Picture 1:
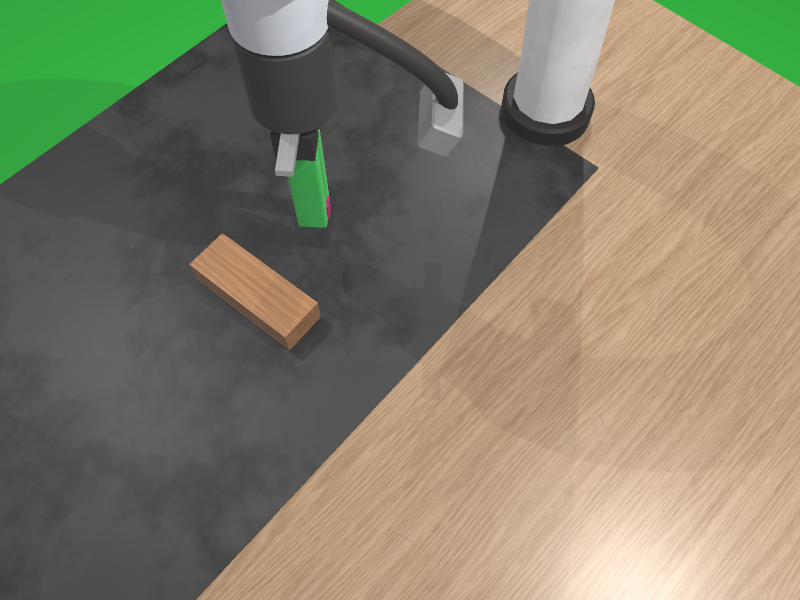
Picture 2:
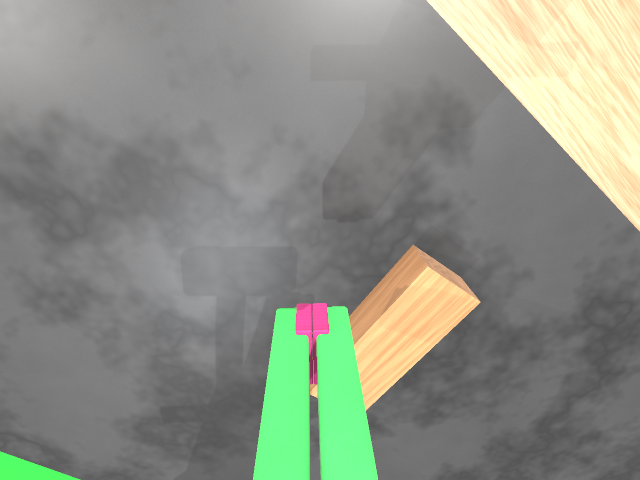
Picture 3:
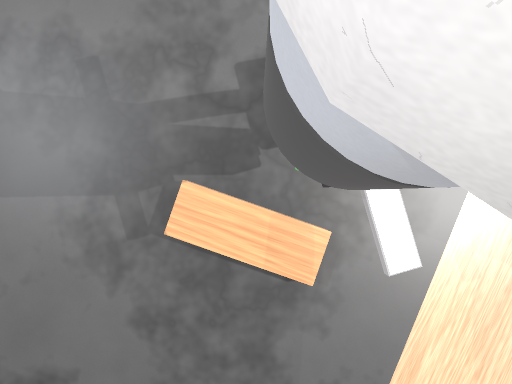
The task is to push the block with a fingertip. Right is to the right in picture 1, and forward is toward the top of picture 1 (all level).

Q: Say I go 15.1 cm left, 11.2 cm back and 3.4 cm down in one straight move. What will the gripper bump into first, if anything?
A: Nothing
